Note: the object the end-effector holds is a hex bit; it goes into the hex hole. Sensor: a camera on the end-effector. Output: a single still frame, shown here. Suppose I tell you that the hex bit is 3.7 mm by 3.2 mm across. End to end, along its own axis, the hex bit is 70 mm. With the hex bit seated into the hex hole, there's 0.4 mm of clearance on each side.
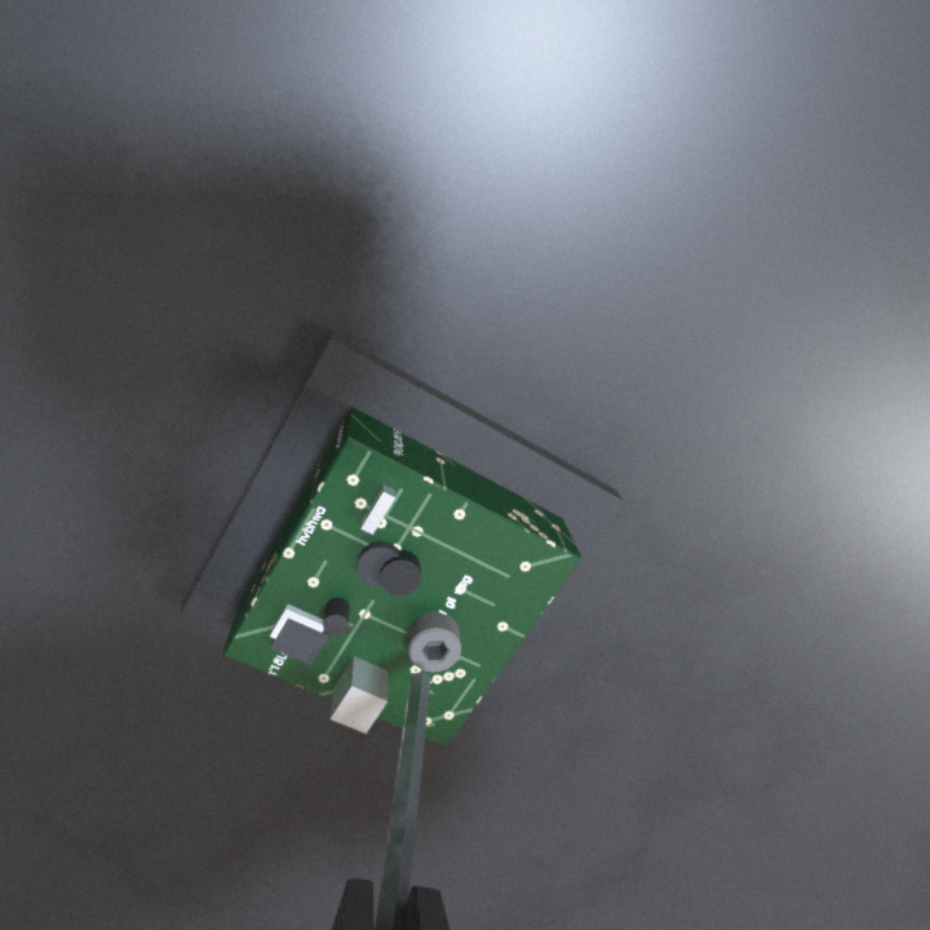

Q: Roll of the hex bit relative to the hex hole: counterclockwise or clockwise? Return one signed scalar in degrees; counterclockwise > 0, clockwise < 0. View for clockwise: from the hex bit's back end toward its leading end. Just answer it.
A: +15
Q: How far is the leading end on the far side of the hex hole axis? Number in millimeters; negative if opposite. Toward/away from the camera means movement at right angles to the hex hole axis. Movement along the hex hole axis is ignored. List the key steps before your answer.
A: Leading end at [420, 679], hex hole at [435, 651]
Gap along the axis ≈ 3.8 mm
Pushed straight in, it lands at [419, 665]
Its miss has a component of 12.1 px farther from the camera
Scale that way ≈ 4.73 px/mm
Offset = 12.1 / 4.73 = 2.6 mm
So: +2.6
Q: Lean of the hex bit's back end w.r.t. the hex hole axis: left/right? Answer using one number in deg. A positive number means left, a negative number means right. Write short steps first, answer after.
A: Leading end at [420, 679]
30 mm back along its center line: [403, 814]
If it were straight, that would be at [429, 821]
The difference has a component of 24.8 px left
At about 7.5 px/mm, that's 24.8 / 7.5 = 3.3 mm
Its back end leans asin(3.3 / 30) = 6° that way, so its leading end points right
So: +6
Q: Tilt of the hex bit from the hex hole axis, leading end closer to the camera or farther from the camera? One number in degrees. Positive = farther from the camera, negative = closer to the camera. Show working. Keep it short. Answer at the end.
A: If it were straight, the hex bit would be seen about 38° from end-on
It's seen about 36° from end-on
Its back end leans 38 - 36 = 2° closer to the camera, so its leading end points farther from the camera
So: +2
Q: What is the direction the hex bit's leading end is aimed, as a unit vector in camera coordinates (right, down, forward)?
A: [0.02, -0.34, 0.94]
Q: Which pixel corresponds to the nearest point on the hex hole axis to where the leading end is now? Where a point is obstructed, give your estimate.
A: [436, 665]
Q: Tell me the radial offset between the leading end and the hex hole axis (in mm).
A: 3.9
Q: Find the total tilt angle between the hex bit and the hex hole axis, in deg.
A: 7
